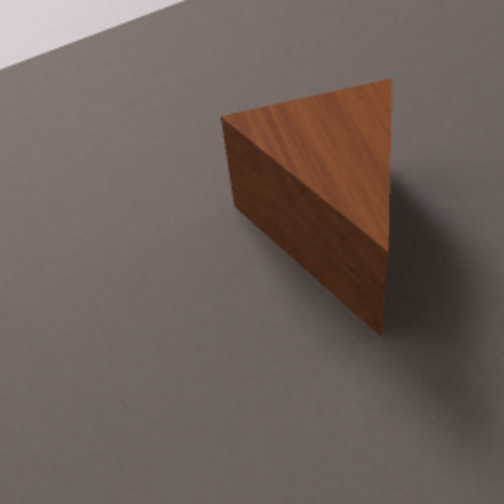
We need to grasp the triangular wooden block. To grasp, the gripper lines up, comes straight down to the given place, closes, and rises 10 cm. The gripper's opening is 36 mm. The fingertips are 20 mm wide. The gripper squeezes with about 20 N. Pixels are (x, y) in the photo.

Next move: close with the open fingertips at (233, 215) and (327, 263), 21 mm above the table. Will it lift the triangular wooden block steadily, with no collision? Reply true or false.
false
